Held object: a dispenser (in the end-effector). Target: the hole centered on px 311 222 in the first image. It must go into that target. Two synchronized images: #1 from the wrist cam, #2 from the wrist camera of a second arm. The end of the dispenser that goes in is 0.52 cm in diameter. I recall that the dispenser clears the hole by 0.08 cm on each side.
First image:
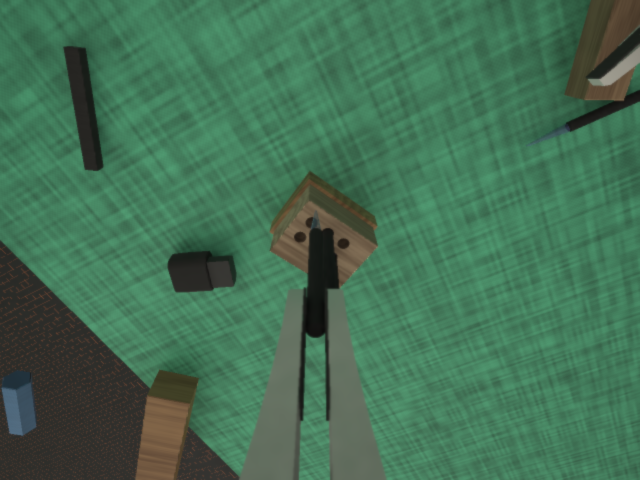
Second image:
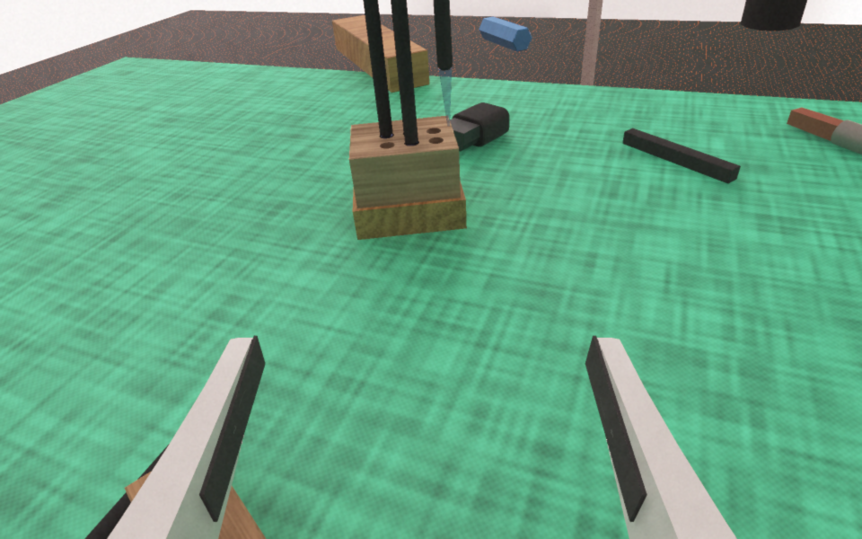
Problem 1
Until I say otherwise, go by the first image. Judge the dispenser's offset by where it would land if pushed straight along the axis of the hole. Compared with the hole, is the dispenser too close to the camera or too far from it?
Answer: Too close

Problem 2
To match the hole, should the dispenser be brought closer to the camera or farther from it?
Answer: Farther

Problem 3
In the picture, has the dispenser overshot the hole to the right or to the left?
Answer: It has overshot to the right.
